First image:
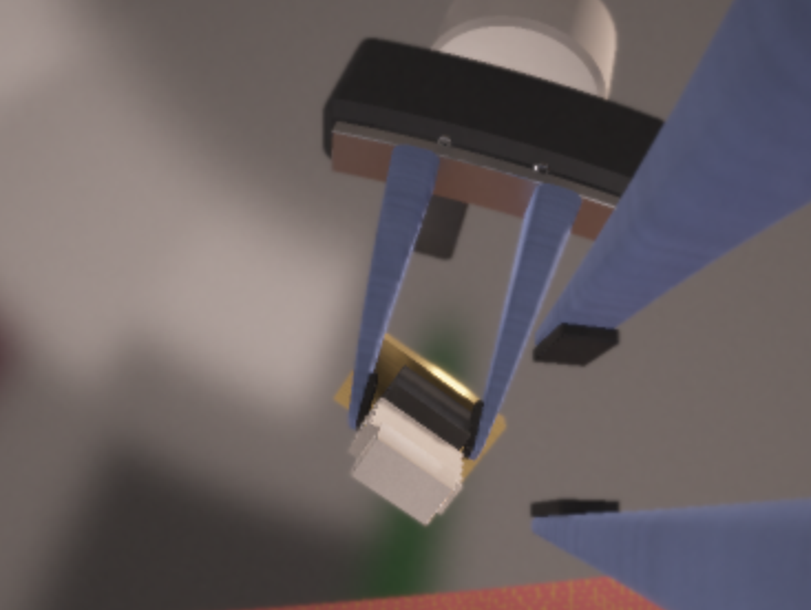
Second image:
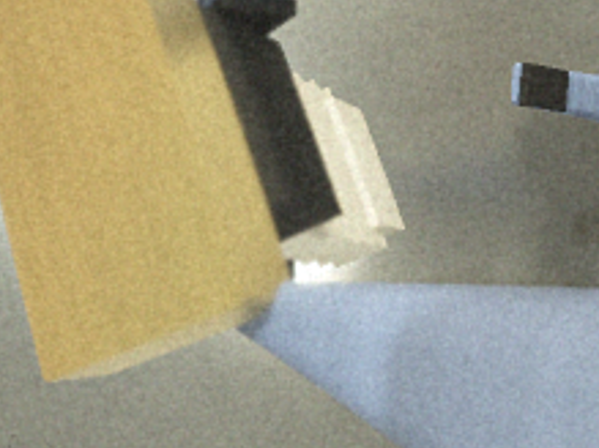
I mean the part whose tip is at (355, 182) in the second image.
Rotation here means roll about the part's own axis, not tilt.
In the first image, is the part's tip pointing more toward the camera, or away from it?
toward

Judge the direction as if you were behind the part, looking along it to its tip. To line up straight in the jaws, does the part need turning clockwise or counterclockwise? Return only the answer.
clockwise

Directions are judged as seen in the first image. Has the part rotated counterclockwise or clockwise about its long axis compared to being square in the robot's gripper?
clockwise

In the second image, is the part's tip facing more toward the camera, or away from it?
away
